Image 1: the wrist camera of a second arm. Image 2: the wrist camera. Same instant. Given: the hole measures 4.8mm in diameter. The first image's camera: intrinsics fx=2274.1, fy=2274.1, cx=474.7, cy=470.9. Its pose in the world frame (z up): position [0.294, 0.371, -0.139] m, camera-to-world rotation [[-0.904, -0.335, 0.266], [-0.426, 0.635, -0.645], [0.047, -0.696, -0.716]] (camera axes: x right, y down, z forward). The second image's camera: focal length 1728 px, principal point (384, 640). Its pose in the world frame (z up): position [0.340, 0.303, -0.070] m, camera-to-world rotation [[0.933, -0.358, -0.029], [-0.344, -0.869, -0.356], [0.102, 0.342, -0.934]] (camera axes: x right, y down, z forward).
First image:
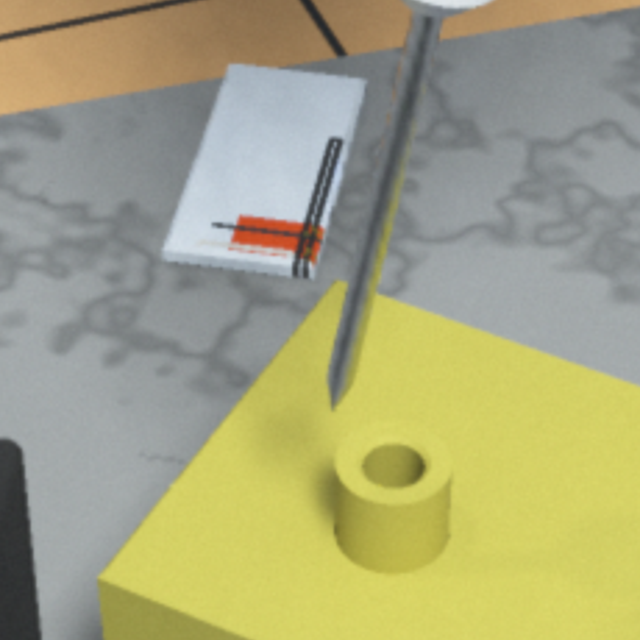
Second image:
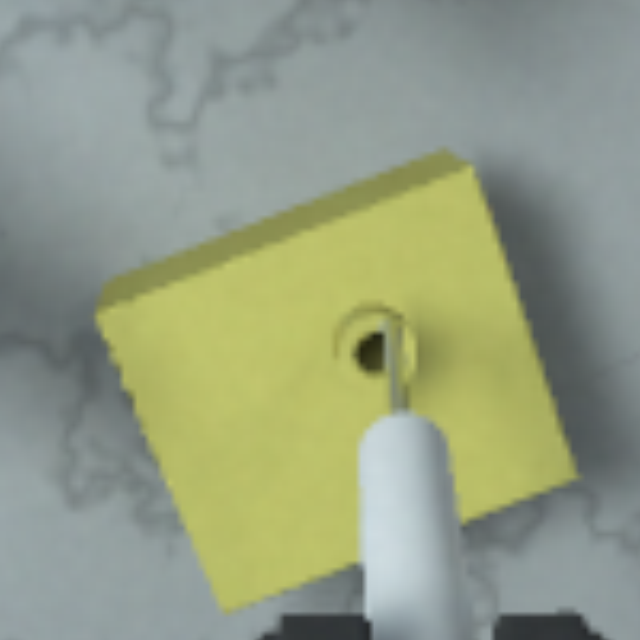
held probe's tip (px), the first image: (332, 410)
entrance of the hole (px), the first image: (393, 461)
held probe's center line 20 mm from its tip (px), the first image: (387, 184)
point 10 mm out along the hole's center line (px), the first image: (396, 365)
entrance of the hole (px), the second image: (377, 354)
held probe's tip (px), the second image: (390, 316)
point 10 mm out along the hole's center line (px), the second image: (387, 372)
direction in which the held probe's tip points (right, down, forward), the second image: [-0.03, -0.50, 0.86]
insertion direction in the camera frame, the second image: [-0.10, -0.34, 0.93]
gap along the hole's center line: 8.9 mm
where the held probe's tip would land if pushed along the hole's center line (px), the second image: (382, 302)
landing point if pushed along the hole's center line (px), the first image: (332, 495)
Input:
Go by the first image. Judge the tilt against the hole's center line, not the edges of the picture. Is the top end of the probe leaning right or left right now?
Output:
Right
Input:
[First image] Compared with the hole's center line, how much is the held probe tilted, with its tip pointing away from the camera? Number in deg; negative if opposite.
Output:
-4
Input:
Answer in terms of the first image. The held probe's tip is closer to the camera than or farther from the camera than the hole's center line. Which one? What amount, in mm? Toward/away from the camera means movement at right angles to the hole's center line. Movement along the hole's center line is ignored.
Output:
3.6 mm closer
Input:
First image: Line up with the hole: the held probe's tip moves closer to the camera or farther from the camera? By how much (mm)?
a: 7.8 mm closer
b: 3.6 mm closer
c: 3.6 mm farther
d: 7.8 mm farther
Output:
c
